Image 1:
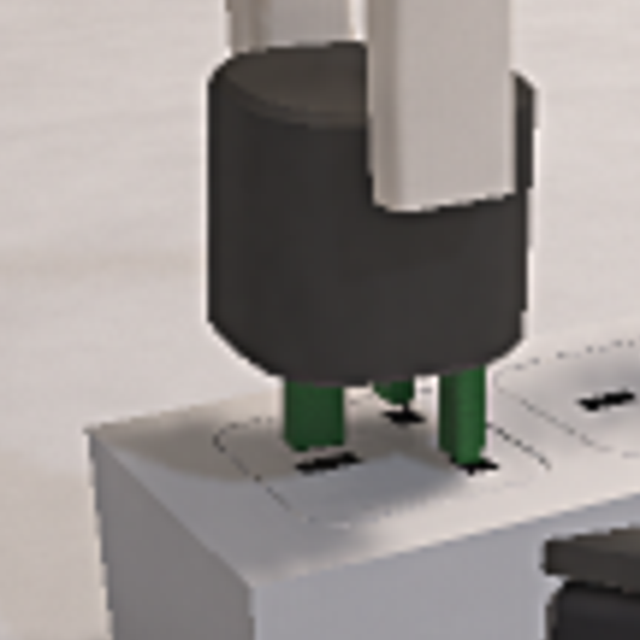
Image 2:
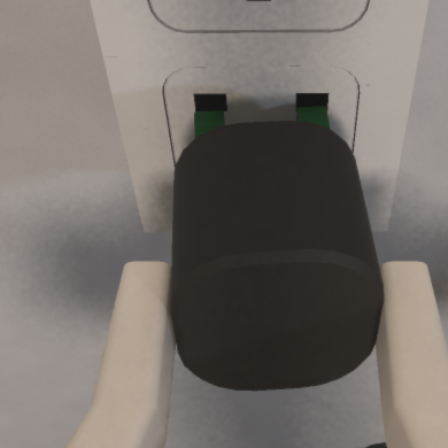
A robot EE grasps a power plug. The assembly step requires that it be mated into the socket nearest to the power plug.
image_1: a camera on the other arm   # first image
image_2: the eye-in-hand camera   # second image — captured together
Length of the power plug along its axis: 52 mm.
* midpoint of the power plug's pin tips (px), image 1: (363, 436)
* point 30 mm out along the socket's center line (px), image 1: (364, 247)
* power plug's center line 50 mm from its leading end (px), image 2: (277, 323)
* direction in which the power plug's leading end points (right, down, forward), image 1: [-0.07, 0.95, 0.30]
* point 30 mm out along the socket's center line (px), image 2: (260, 235)
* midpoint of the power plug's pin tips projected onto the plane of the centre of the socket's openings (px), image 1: (365, 454)

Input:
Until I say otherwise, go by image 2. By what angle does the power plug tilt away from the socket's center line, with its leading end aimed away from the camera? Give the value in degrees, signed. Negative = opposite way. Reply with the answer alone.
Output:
3
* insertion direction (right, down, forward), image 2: [0.00, -0.81, 0.58]
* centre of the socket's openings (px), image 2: (262, 136)
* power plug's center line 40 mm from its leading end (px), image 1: (369, 162)

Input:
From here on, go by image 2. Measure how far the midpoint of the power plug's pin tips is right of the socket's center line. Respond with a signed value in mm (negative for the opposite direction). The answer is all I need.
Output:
0
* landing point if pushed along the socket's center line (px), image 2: (261, 142)
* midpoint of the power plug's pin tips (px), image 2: (261, 150)
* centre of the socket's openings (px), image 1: (376, 452)

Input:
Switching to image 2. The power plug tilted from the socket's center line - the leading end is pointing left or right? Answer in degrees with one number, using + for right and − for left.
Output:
-4

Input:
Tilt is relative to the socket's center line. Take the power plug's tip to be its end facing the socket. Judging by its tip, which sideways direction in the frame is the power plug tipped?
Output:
Left

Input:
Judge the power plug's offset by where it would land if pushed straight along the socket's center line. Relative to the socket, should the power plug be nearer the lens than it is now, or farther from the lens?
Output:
Nearer
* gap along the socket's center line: 3 mm

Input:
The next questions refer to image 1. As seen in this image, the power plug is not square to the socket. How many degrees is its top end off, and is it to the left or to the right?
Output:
4 degrees, to the right

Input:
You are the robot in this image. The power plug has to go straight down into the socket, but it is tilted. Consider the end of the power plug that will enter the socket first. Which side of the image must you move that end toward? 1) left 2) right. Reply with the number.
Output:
2
